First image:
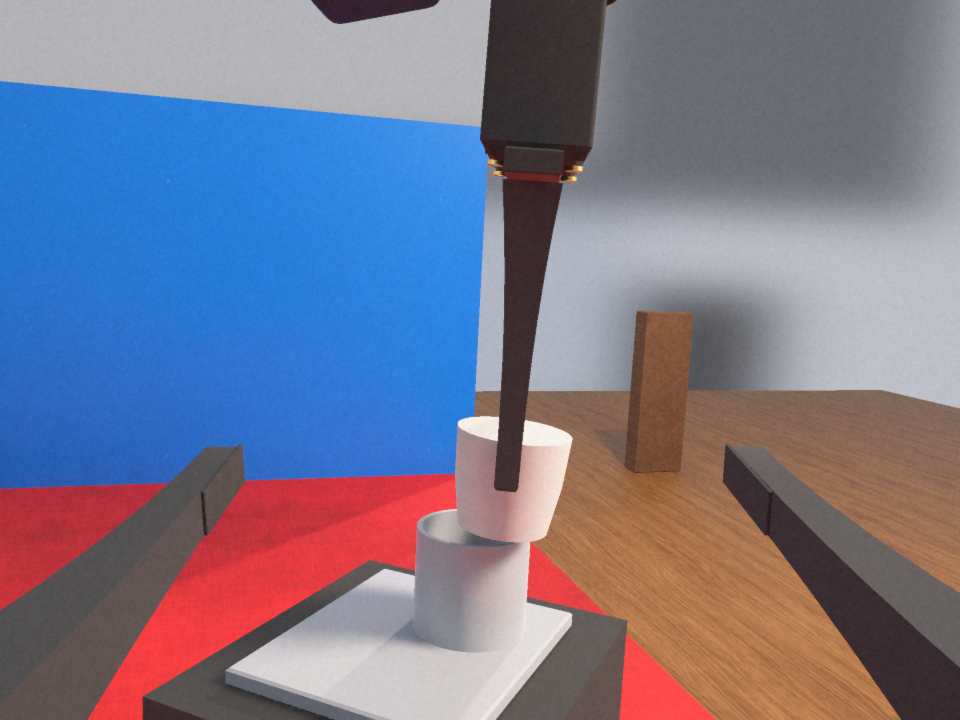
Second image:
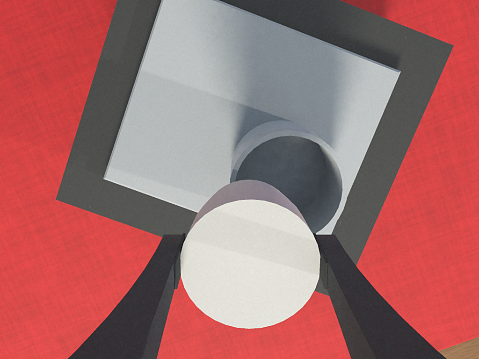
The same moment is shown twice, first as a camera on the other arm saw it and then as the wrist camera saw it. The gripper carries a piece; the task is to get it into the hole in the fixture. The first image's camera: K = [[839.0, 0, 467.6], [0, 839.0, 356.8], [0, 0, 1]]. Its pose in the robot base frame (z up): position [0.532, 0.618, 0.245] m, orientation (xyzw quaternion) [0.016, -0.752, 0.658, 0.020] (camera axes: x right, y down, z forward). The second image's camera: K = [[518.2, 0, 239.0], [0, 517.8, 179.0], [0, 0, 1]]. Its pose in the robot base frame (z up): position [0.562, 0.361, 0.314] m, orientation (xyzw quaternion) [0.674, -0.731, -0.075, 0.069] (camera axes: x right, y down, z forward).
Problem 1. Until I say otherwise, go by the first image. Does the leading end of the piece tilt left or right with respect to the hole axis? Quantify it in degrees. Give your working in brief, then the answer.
Leading end at x=502, y=525
10 mm back along its center line: x=506, y=495
If it were straight, that would be at x=503, y=494
The difference has a component of 2.3 px right
At about 3.18 px/mm, that's 2.3 / 3.18 = 0.7 mm
Its back end leans asin(0.7 / 10) = 4° that way, so its leading end points left
=> 4° left
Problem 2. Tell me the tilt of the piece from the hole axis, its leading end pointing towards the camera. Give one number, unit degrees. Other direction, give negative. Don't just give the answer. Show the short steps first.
If it were straight, the piece would be seen about 71° from end-on
It's seen about 71° from end-on
Its back end leans 71 - 71 = 0°
=> 0
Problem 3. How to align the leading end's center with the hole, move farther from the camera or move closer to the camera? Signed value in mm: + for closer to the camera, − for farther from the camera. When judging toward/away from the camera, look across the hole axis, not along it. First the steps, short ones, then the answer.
The first image: leading end at x=502, y=525, hole at x=473, y=526
The second image: leading end at x=248, y=223, hole at x=288, y=189
Let g be the gap along the axis, d the offset away from the first image's camera, and s the offset to the right in the first image
s ≈ 9.1 mm
In the first image it looks 0.9 mm out along the axis: 0.95 g + 0.33 d - 0.01 s = 0.9
In the second image it looks -15.7 mm across the axis (right is positive): 0.93 d - 0.36 s = -15.7
Solving: g = 5.7 mm, d = -13.4 mm
=> -13.4
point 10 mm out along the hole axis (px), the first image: x=475, y=497
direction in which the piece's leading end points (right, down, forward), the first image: [-0.12, 0.98, 0.14]
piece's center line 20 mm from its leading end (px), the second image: x=249, y=249
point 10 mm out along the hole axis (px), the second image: x=291, y=196
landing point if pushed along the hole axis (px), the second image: x=247, y=218
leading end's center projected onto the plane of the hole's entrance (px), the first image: x=501, y=542
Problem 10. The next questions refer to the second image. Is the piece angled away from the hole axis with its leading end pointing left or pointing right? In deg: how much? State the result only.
0°
